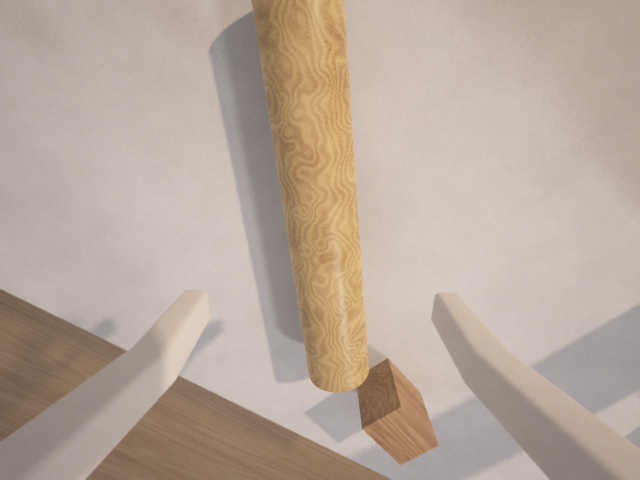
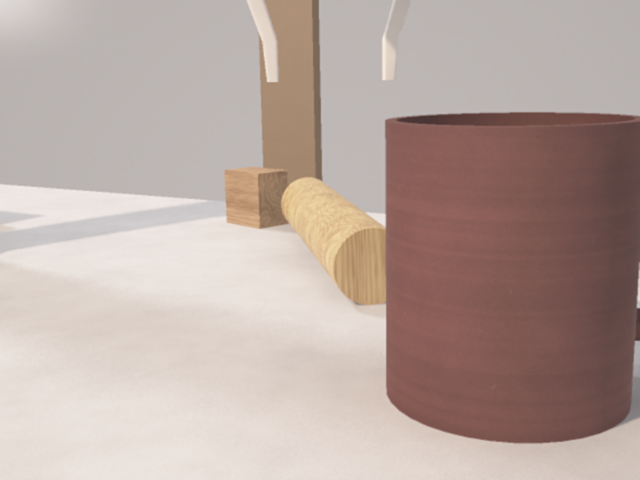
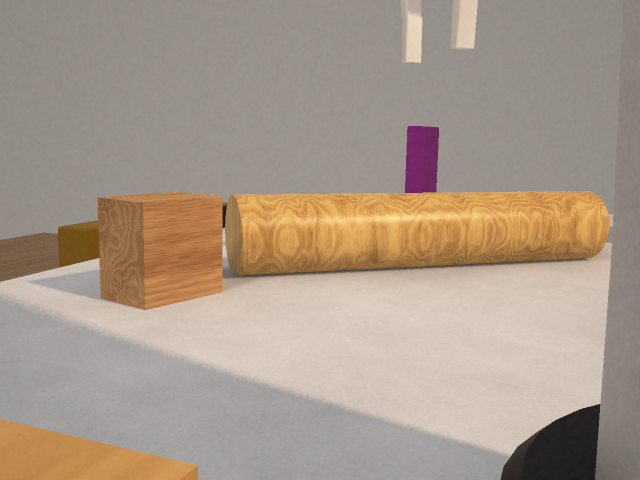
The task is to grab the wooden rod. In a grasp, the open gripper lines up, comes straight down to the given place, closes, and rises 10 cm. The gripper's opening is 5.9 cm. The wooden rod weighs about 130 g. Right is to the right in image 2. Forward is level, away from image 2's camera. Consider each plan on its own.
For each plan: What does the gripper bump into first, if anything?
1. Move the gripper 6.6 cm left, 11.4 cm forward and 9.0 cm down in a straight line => The wooden rod
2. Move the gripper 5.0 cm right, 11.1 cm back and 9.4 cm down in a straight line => The wooden rod
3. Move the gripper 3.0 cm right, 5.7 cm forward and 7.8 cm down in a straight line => The wooden rod
